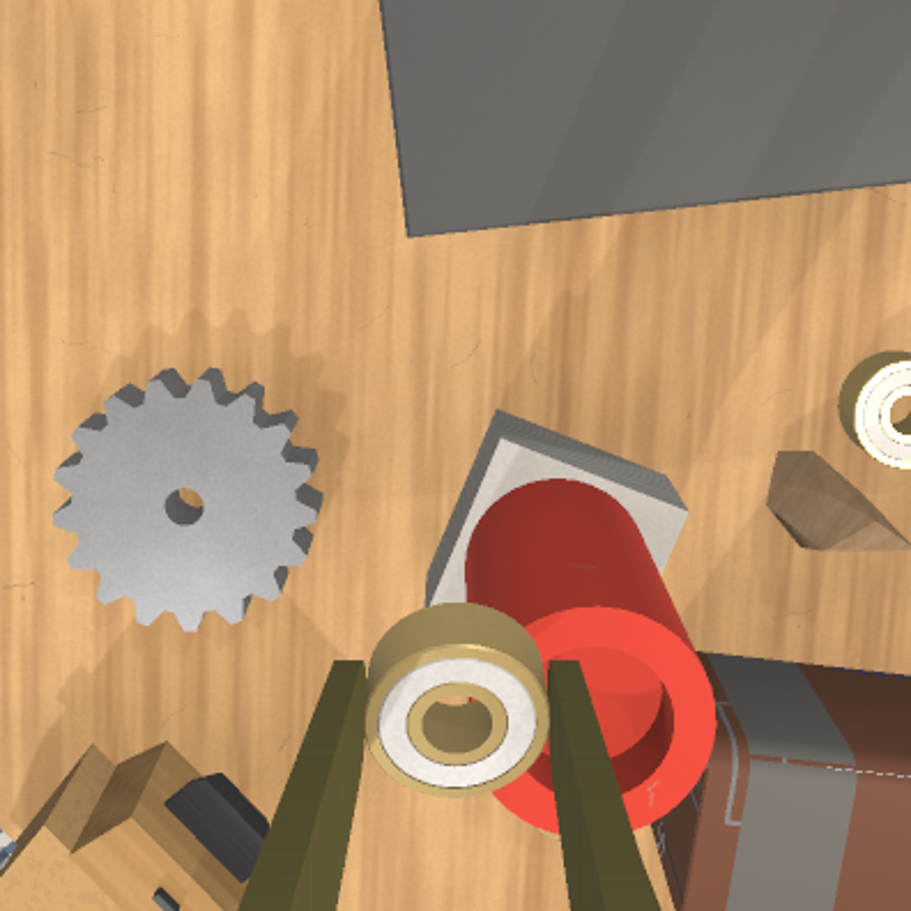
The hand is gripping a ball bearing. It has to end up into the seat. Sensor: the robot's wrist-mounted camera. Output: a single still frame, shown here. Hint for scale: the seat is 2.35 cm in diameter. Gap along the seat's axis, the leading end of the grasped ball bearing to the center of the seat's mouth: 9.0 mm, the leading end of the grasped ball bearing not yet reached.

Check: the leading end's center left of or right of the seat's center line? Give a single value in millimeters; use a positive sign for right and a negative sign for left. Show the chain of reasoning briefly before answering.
Leading end at [455, 677], seat at [592, 724]
Gap along the axis ≈ 9.0 mm
Pushed straight in, it lands at [455, 640]
Its miss has a component of 125.3 px left
Scale that way ≈ 7.05 px/mm
Offset = 125.3 / 7.05 = 17.8 mm
Answer: -17.8
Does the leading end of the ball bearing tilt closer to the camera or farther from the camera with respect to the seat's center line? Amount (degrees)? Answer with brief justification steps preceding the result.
Leading end at [455, 677]
10 mm back along its center line: [457, 737]
If it were straight, that would be at [455, 726]
The difference has a component of 12.3 px farther from the camera
At about 7.72 px/mm, that's 12.3 / 7.72 = 1.6 mm
Its tail end leans asin(1.6 / 10) = 9° that way, so its leading end points closer to the camera
Answer: Closer, 9 degrees
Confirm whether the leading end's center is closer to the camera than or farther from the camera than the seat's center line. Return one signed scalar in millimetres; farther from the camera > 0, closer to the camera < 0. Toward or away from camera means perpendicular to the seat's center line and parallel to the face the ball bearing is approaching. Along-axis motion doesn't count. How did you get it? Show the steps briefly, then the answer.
Leading end at [455, 677], seat at [592, 724]
Gap along the axis ≈ 9.0 mm
Pushed straight in, it lands at [455, 640]
Its miss has a component of 100.4 px closer to the camera
Scale that way ≈ 6.61 px/mm
Offset = 100.4 / 6.61 = 15.2 mm
Answer: -15.2
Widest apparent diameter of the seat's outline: 164 px
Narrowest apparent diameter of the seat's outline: 152 px
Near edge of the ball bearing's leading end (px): [444, 603]
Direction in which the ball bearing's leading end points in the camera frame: [-0.04, -0.27, 0.96]
